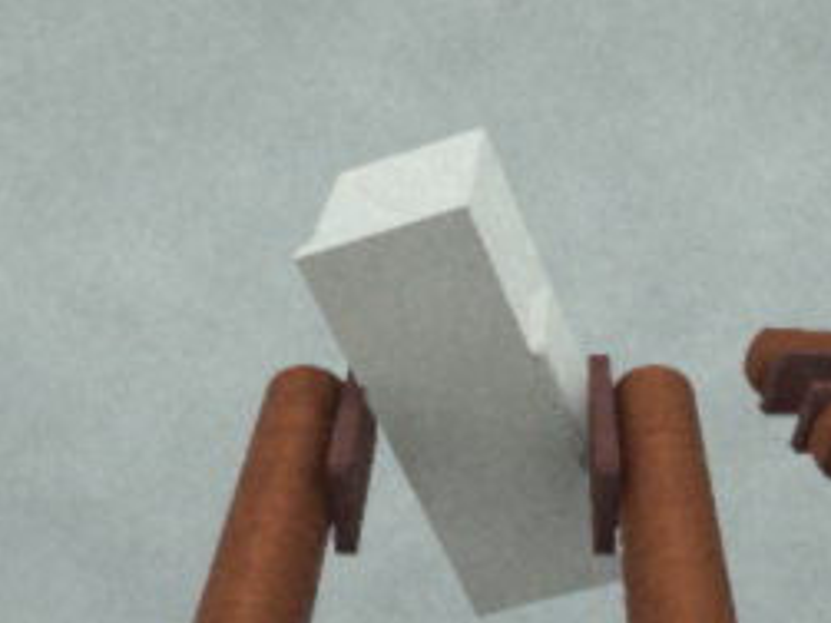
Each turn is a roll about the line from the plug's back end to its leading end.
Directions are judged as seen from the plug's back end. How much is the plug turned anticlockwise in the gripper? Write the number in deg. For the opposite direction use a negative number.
20.3
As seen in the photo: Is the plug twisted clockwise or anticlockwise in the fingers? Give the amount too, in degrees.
20.3° anticlockwise
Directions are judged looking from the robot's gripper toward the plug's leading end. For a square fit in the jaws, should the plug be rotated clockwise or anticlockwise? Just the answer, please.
clockwise
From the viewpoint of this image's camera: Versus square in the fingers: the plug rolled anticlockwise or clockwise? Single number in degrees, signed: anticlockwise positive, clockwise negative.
20.3
